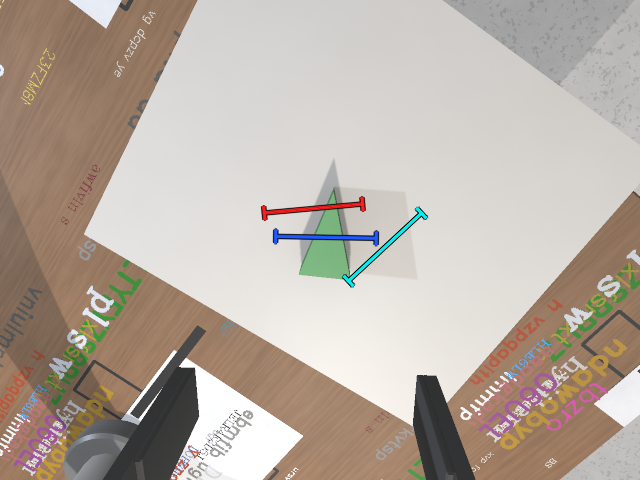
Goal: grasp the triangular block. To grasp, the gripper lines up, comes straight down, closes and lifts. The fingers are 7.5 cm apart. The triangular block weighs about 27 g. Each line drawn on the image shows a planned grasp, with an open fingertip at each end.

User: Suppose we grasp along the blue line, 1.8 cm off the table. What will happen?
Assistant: It's held firmly, and lifts cleanly.
